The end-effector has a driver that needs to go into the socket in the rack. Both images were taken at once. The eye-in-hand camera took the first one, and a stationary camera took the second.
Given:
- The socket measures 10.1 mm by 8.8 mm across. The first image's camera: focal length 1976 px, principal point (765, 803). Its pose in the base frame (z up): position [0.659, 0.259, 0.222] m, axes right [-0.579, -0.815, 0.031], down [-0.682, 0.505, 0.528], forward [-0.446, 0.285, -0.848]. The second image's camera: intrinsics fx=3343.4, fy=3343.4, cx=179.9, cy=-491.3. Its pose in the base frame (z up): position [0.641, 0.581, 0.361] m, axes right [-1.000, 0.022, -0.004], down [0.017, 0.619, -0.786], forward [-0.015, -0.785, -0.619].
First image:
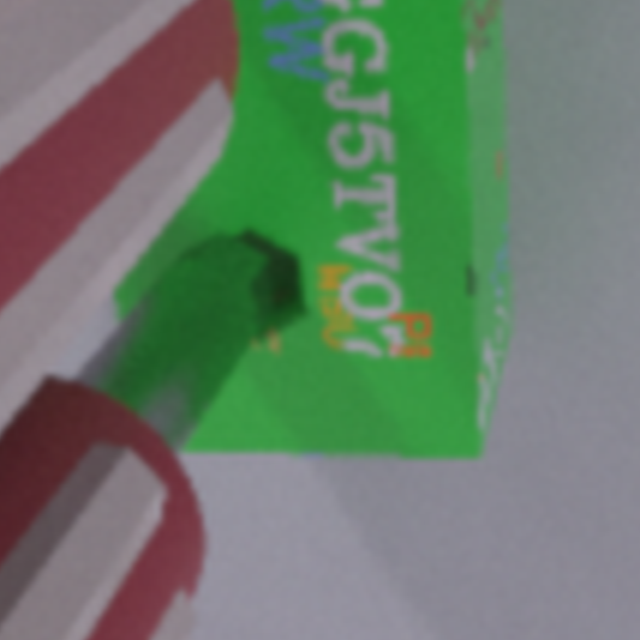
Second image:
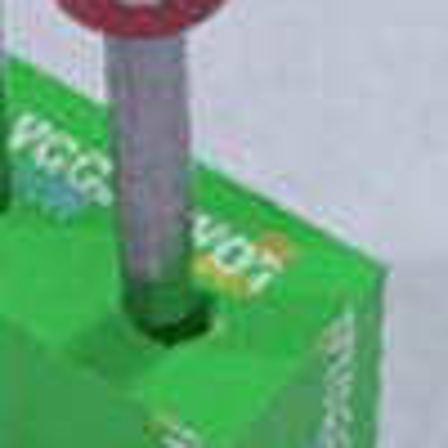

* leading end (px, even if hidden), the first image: (228, 280)
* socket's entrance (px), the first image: (252, 285)
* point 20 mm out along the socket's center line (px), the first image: (207, 358)
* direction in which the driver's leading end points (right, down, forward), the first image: [-0.02, -0.51, 0.86]
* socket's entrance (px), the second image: (174, 310)
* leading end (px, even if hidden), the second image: (158, 300)
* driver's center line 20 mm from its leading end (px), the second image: (153, 189)
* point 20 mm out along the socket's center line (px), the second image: (173, 200)
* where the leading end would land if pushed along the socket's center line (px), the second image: (158, 314)
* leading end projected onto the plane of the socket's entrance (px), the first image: (233, 271)
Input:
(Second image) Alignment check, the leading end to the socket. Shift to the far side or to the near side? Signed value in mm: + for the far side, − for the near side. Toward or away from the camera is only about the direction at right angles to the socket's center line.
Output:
0.5
